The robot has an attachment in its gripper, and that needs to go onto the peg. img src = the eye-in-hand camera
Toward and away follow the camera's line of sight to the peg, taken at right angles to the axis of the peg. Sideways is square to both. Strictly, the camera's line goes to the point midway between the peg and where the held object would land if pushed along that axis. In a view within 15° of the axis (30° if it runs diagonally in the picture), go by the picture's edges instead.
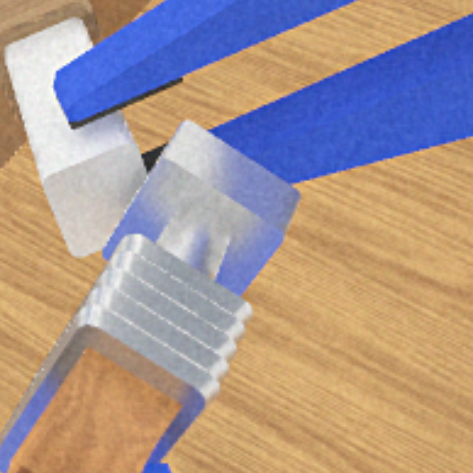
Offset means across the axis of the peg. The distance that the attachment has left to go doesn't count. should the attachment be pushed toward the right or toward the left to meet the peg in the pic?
toward the left
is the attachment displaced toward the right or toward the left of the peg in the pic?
toward the right
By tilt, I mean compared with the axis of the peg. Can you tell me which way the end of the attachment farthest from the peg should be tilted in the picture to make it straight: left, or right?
Right
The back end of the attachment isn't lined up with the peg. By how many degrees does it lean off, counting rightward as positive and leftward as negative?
-27.9°
